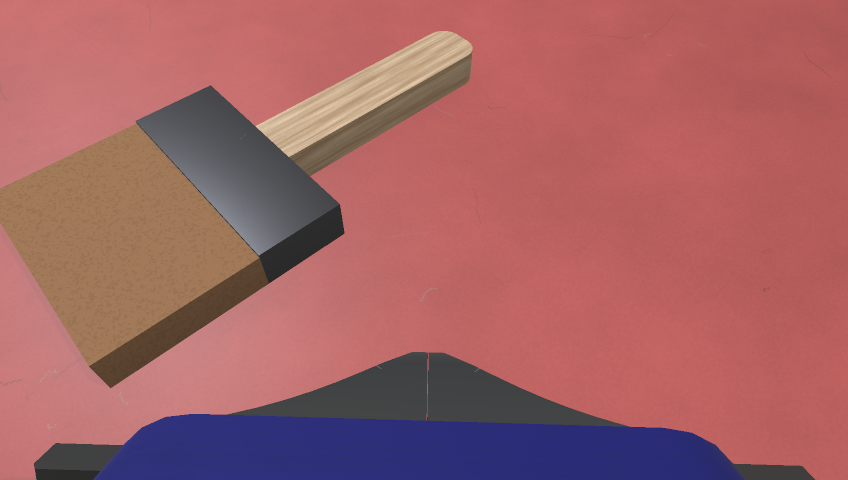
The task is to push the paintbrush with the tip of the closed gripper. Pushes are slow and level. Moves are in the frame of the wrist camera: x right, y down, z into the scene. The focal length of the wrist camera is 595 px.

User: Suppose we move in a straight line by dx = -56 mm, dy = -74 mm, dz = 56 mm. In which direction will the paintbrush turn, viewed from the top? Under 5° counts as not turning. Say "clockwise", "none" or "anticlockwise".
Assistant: anticlockwise
